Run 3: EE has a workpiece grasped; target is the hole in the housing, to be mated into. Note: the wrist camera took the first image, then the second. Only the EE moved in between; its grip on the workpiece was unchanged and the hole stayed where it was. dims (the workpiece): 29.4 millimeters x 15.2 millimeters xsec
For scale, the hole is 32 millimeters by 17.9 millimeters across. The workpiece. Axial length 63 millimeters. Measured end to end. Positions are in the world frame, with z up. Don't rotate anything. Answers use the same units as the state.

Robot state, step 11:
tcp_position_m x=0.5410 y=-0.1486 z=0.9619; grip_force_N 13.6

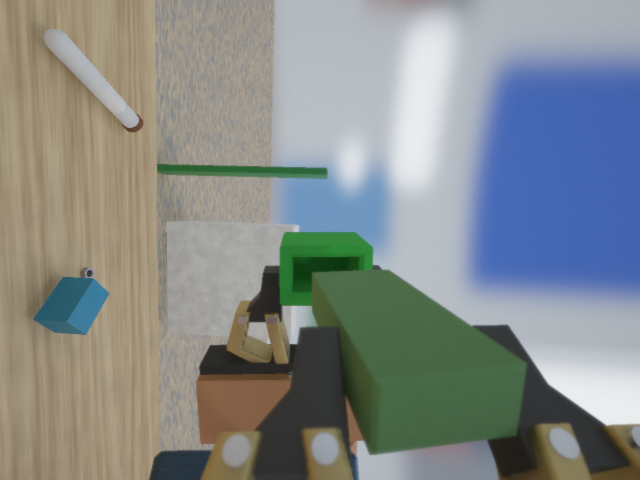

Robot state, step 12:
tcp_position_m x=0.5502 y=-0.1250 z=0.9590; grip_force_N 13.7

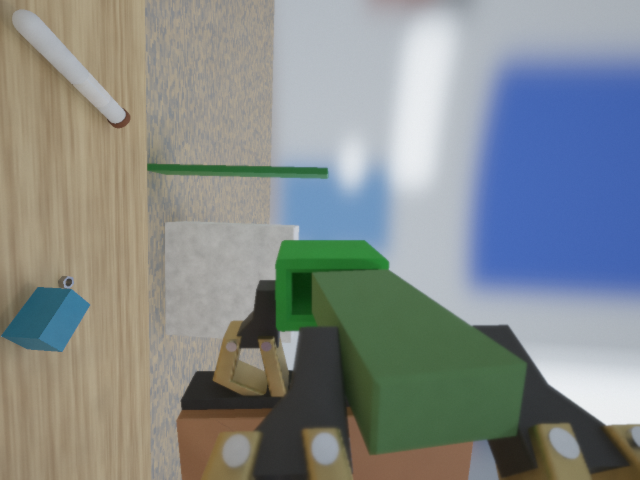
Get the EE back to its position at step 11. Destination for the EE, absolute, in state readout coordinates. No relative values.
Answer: x=0.5410 y=-0.1486 z=0.9619
